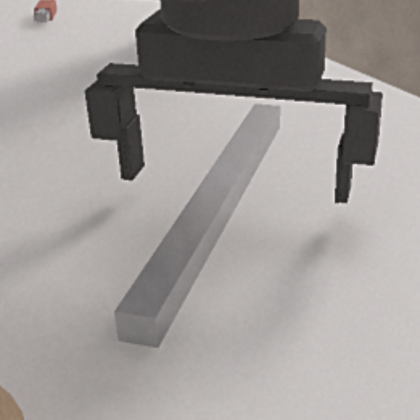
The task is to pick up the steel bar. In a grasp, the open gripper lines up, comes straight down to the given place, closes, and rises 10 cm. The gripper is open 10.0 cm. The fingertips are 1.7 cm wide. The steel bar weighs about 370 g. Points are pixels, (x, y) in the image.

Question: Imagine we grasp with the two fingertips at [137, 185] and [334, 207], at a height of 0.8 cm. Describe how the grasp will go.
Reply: It's held firmly, and lifts cleanly.
